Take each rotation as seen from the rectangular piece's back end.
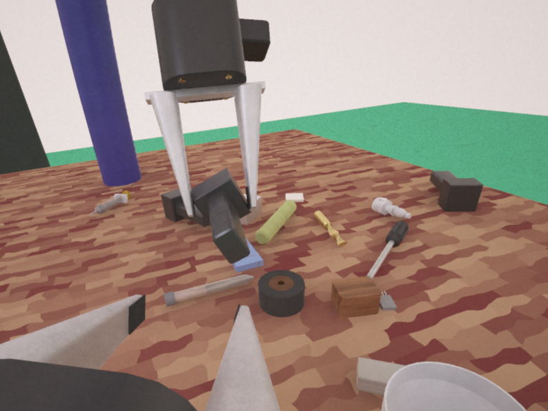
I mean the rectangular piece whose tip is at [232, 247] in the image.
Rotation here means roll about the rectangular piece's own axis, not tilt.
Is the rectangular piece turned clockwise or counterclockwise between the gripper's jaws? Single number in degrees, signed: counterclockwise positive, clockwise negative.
-25.0
